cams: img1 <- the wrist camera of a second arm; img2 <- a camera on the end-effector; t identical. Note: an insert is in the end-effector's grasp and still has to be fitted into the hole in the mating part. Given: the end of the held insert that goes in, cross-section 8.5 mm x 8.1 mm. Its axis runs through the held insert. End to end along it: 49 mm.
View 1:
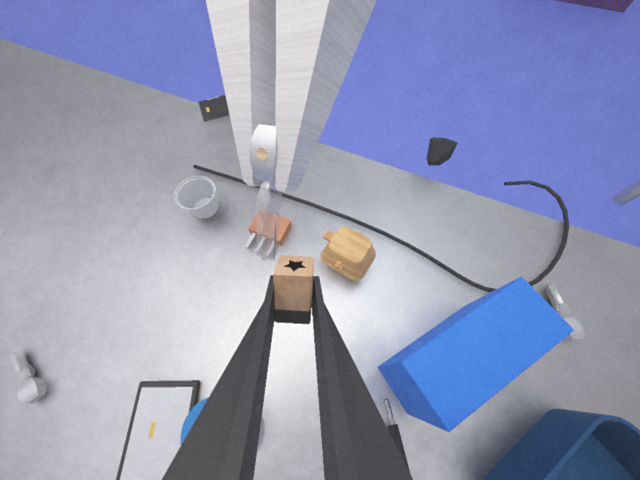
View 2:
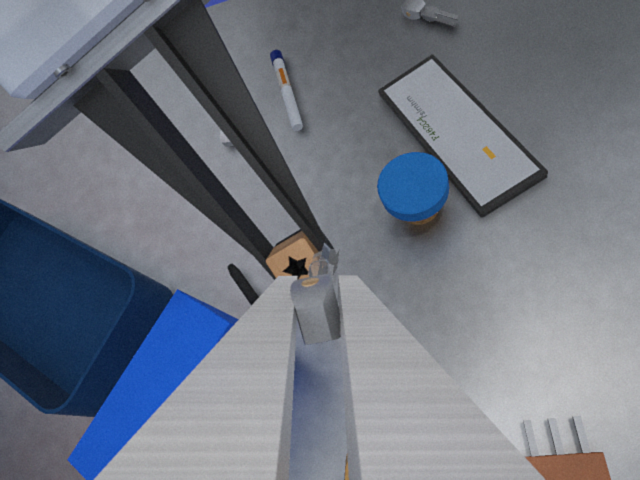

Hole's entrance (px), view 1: [295, 265]
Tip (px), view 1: [267, 256]
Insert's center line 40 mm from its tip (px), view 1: [272, 154]
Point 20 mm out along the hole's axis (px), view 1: [295, 219]
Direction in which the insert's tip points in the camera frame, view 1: [-0.12, 0.92, 0.39]
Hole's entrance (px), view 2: [296, 268]
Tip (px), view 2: [327, 255]
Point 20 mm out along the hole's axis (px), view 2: [290, 287]
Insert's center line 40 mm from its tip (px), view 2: [317, 307]
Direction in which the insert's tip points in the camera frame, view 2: [0.08, -0.28, 0.96]
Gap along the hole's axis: 3 mm
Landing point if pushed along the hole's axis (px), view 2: [327, 253]
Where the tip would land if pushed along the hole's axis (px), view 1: [267, 262]

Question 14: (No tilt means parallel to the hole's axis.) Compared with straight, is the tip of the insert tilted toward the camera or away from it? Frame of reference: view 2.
The tip is tilted 5° toward the camera.

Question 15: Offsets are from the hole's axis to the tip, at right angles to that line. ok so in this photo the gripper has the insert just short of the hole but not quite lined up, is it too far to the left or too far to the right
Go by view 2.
too far to the right

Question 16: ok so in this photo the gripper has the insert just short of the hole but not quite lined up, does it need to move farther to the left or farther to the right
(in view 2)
farther to the left

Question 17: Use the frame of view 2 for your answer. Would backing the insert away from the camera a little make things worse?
No

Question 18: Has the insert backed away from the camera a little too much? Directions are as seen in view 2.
No

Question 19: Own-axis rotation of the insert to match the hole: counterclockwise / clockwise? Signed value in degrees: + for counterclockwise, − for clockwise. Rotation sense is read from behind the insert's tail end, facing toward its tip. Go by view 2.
18

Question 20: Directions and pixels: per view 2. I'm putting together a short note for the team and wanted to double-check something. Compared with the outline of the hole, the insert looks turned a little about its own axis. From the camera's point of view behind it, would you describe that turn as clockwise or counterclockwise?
Clockwise

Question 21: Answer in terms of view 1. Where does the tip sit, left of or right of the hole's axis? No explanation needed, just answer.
Left

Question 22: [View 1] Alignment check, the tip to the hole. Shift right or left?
Right

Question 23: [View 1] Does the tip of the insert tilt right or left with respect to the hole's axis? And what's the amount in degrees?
Left, 4°

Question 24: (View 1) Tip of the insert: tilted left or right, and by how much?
Left by 4°
